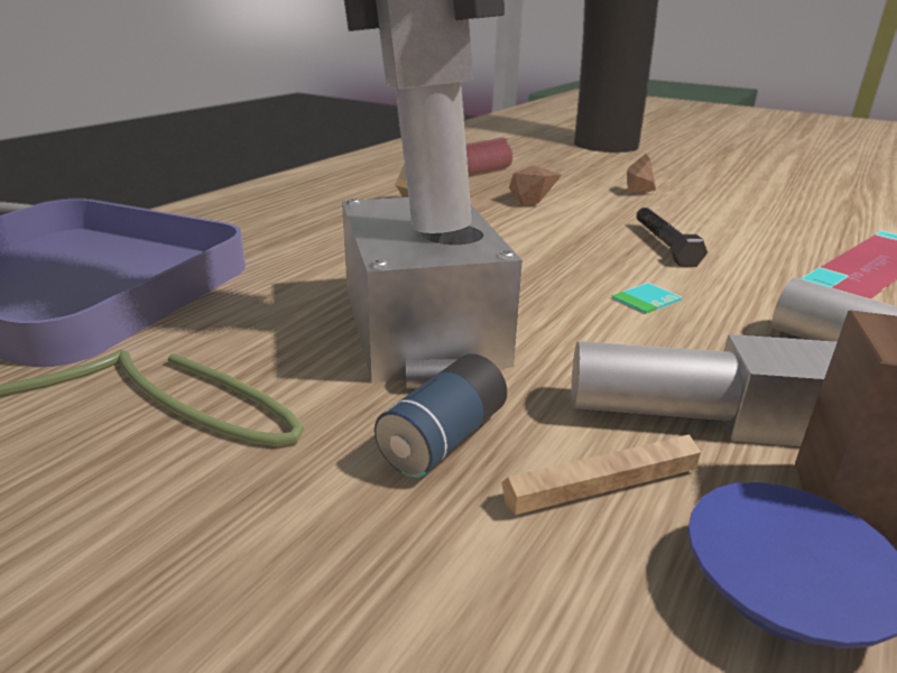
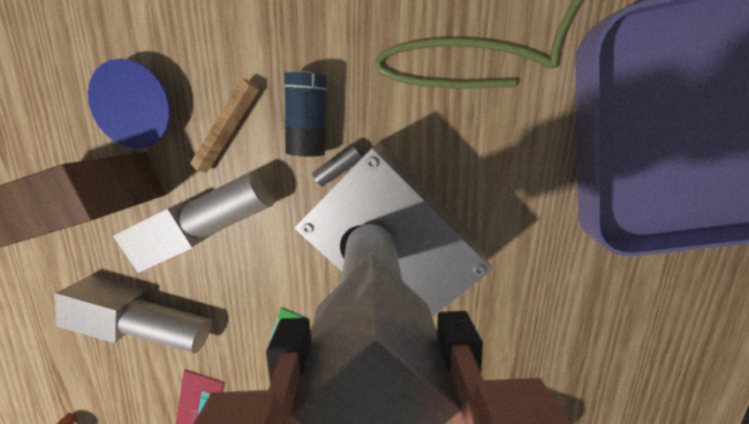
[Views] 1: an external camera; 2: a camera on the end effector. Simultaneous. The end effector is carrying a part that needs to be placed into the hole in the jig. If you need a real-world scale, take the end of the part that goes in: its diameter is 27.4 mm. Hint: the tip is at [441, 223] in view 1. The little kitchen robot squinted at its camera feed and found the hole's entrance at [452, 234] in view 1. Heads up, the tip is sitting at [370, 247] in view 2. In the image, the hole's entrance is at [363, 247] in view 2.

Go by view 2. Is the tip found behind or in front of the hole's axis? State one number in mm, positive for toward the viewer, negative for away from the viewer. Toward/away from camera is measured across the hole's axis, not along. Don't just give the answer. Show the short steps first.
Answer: View 2: tip at [370, 247], hole at [363, 247]
View 1: tip at [441, 223], hole at [452, 234]
Let g be the gap along the axis, d the offset away from view 2's camera, and s the offset to the right in view 2
s ≈ 3.8 mm
In view 2 it looks -1.4 mm out along the axis: 0.4 g + 0.91 d - 0.02 s = -1.4
In view 1 it looks 4.5 mm out along the axis: 0.94 g + 0.23 d + 0.24 s = 4.5
Solving: g = 4.7 mm, d = -3.5 mm
Answer: 3.5
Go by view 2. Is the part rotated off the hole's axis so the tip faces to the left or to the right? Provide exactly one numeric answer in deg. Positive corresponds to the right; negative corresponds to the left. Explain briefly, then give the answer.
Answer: Tip at [370, 247]
50 mm back along its center line: [372, 290]
If it were straight, that would be at [357, 292]
The difference has a component of 13.2 px to the right
At about 2.36 px/mm, that's 13.2 / 2.36 = 5.6 mm
Its back end leans asin(5.6 / 50) = 6° that way, so its tip points to the left
Answer: -6
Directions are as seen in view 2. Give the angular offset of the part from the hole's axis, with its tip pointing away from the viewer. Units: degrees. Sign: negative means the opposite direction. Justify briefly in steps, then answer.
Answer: Tip at [370, 247]
50 mm back along its center line: [372, 290]
If it were straight, that would be at [357, 292]
The difference has a component of 5.5 px toward the viewer
At about 2.09 px/mm, that's 5.5 / 2.09 = 2.6 mm
Its back end leans asin(2.6 / 50) = 3° that way, so its tip points away from the viewer
Answer: 3
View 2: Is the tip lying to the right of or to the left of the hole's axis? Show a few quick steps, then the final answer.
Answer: Tip at [370, 247], hole at [363, 247]
Gap along the axis ≈ 4.6 mm
Pushed straight in, it lands at [371, 244]
Its miss has a component of 6.6 px to the right
Scale that way ≈ 1.72 px/mm
Offset = 6.6 / 1.72 = 3.8 mm
Answer: right
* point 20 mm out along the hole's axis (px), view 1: [454, 191]
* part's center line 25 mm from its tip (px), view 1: [436, 168]
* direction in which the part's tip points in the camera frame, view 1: [0.09, 0.90, 0.43]
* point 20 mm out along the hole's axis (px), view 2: [358, 262]
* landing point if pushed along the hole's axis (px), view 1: [441, 233]
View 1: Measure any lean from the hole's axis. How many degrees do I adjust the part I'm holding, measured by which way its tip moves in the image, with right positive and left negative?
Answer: -7°
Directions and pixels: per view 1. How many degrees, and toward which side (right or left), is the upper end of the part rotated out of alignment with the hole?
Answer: 7° to the left
